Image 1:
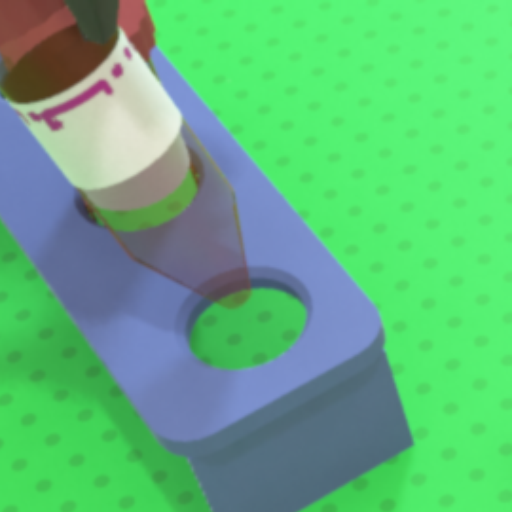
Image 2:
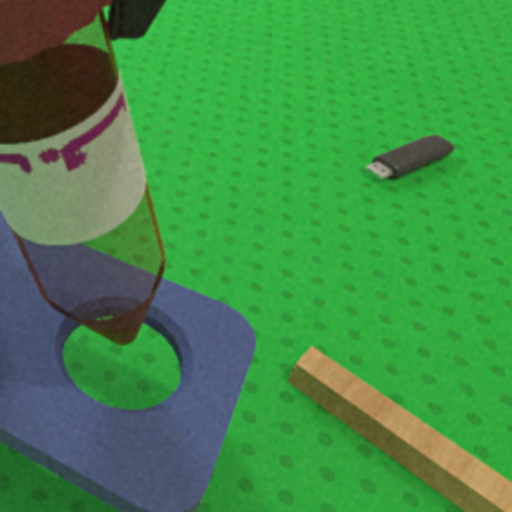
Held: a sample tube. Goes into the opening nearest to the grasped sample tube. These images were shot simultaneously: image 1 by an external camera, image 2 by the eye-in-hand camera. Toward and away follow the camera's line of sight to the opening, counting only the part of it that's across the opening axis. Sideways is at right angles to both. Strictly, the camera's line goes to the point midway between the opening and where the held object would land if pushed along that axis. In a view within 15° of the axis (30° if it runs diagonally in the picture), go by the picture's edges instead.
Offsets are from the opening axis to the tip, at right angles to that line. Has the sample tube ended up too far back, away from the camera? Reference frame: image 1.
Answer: Yes

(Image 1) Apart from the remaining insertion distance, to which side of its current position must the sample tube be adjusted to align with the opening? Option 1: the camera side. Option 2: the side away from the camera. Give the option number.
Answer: 1

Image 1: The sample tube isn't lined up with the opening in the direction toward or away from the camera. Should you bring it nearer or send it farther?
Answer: Nearer

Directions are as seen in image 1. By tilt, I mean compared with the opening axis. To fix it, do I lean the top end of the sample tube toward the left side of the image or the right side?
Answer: Right side

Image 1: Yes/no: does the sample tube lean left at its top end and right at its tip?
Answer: yes

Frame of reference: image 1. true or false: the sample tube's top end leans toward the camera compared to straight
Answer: false

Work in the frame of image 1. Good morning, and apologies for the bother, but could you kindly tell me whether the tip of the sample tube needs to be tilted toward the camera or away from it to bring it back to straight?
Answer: Away

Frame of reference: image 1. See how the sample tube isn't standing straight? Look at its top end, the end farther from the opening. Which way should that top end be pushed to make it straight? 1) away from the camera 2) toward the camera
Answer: 2
